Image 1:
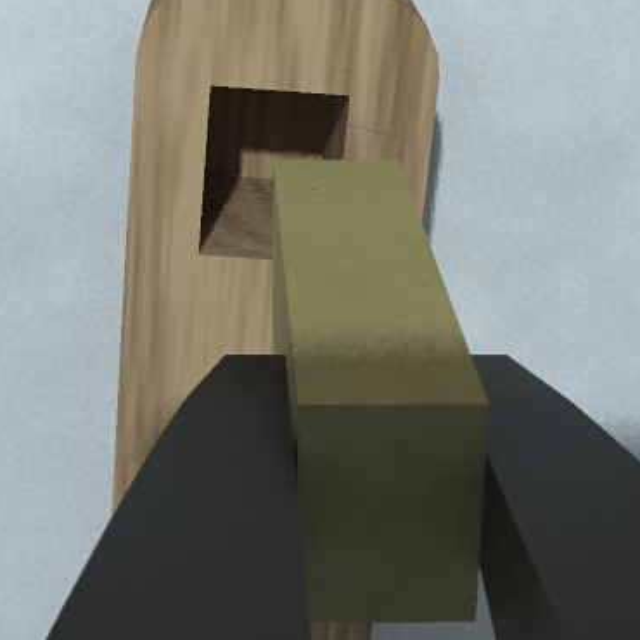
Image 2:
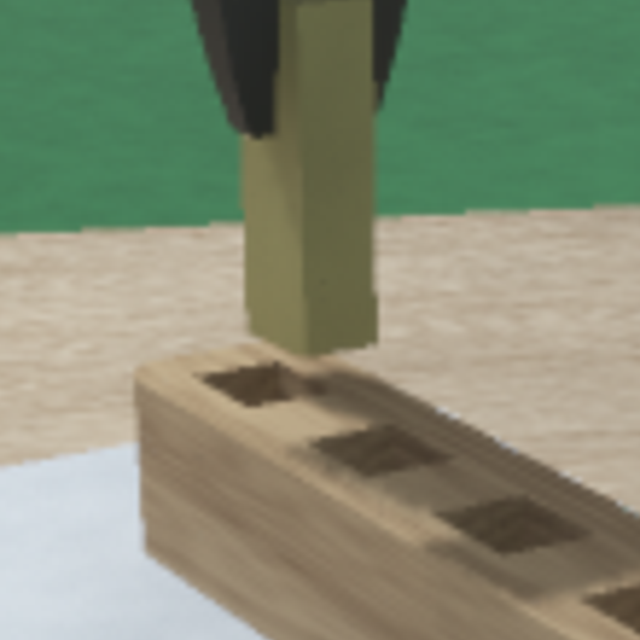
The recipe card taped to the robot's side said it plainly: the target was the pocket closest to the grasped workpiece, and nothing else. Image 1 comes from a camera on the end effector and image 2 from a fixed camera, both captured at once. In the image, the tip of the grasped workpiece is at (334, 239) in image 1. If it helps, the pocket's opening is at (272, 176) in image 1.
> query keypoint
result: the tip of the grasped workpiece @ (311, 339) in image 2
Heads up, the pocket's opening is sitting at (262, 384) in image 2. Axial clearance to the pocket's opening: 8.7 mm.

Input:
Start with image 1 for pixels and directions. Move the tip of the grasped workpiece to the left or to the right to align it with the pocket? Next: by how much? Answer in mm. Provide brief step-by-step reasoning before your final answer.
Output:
Tip at (334, 239), pocket at (272, 176)
Gap along the axis ≈ 8.7 mm
Pushed straight in, it lands at (330, 215)
Its miss has a component of 52.5 px to the right
Scale that way ≈ 7.58 px/mm
Offset = 52.5 / 7.58 = 6.9 mm
So: 6.9 mm left
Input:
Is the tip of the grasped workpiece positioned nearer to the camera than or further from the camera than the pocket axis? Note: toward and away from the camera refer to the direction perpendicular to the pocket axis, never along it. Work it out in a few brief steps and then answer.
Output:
Image 1: tip at (334, 239), pocket at (272, 176)
Image 2: tip at (311, 339), pocket at (262, 384)
Let g be the gap along the axis, d the offset away from image 1's camera, and s the offset to the right in image 1
s ≈ 6.9 mm
In image 1 it looks 8.4 mm out along the axis: 0.32 g + 0.95 d - 0.05 s = 8.4
In image 2 it looks 8.0 mm out along the axis: 0.96 g - 0.23 d + 0.18 s = 8.0
Solving: g = 8.6 mm, d = 6.3 mm
So: Further
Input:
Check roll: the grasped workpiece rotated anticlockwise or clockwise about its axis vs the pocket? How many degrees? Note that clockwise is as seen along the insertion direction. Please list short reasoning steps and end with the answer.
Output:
Across its tip, its midline runs from (272, 239) to (395, 238)
Matched to the pocket, that would run from (272, 234) to (395, 243)
So it's rolled about 4° anticlockwise
So: 4 degrees anticlockwise
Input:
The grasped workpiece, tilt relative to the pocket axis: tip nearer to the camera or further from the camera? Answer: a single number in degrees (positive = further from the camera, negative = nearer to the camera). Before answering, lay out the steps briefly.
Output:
If it were straight, the grasped workpiece would be seen about 21° from end-on
It's seen about 22° from end-on
Its back end leans 22 - 21 = 1° further from the camera, so its tip points nearer to the camera
So: -1
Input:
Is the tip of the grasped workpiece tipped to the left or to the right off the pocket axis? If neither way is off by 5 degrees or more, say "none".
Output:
none
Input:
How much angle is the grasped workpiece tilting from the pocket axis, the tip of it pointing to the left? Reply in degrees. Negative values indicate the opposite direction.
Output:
+1
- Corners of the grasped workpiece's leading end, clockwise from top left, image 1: (273, 160), (398, 159), (392, 314), (272, 315)
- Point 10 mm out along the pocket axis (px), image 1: (274, 202)
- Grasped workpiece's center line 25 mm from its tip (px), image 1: (350, 320)
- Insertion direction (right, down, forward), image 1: [0.00, -0.32, 0.95]
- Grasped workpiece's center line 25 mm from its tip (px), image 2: (308, 207)
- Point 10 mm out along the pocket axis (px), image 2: (260, 332)
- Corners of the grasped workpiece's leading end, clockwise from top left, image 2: (246, 333), (317, 319), (377, 345), (305, 359)
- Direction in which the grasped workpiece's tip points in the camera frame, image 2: [0.01, 0.93, 0.36]
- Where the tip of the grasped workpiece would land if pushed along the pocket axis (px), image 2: (312, 383)
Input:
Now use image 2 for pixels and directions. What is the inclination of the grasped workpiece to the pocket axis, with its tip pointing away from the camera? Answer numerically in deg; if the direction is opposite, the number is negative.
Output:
0
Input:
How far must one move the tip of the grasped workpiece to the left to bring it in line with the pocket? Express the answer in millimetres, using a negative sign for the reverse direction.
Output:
+9.4
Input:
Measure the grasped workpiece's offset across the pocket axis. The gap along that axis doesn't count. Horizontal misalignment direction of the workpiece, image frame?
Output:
right
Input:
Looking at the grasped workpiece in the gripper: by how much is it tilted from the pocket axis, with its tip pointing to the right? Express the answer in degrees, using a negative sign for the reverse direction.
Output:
-1
